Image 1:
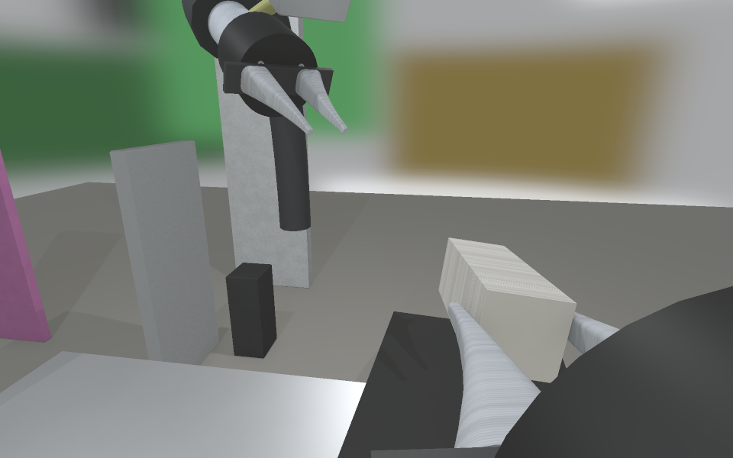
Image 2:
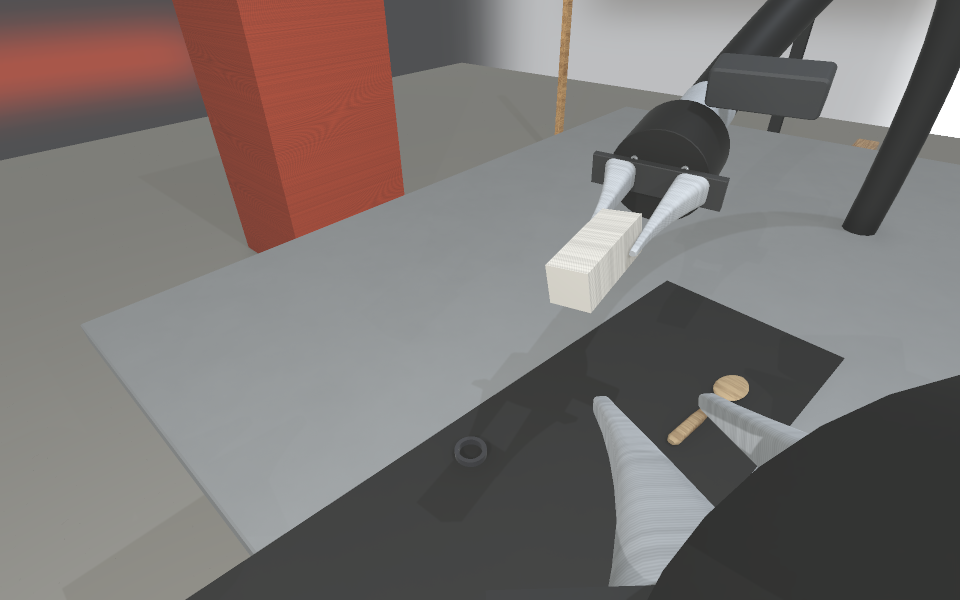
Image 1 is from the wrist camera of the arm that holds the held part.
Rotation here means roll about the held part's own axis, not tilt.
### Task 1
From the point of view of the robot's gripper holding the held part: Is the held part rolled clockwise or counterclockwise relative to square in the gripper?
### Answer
Clockwise

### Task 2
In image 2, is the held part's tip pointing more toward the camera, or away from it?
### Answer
Toward

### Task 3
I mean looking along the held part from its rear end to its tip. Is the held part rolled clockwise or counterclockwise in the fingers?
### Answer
Clockwise

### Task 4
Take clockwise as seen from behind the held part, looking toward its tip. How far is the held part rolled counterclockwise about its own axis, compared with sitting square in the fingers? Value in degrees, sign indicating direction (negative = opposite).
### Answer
-9

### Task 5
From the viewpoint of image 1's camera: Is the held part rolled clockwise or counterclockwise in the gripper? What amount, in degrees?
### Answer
9° clockwise
